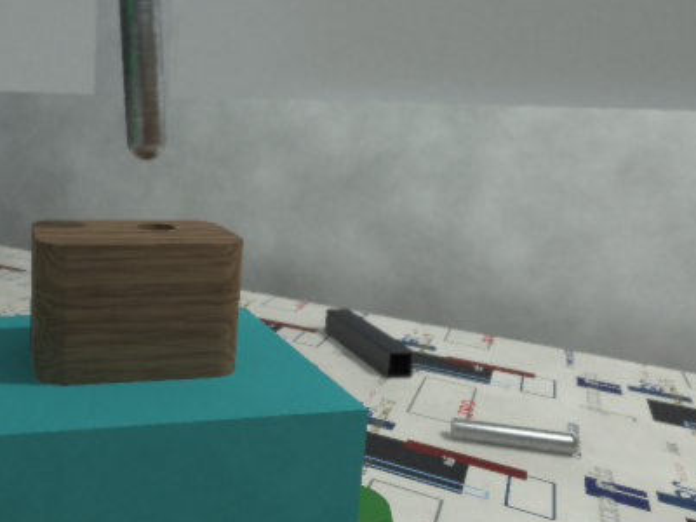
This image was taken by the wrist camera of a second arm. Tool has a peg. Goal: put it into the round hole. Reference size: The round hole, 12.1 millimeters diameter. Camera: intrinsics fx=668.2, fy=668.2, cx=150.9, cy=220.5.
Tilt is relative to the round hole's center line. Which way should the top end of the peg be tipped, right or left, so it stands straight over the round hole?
It should be tipped right.
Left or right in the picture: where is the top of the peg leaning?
Left
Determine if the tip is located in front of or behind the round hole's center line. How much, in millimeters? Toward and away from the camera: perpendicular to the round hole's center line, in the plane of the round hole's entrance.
Unclear from this view: somewhere between 9 mm in front and 4 mm behind. A closer look or another angle would help.
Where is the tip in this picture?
x=147, y=160
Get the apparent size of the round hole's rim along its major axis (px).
40
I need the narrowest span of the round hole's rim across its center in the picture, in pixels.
7
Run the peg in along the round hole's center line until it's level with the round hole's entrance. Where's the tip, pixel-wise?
x=145, y=228
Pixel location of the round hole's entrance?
x=155, y=226
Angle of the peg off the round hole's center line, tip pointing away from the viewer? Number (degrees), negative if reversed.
3
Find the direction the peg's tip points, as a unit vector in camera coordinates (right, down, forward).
[0.05, 0.98, 0.21]
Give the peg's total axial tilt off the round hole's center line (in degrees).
6
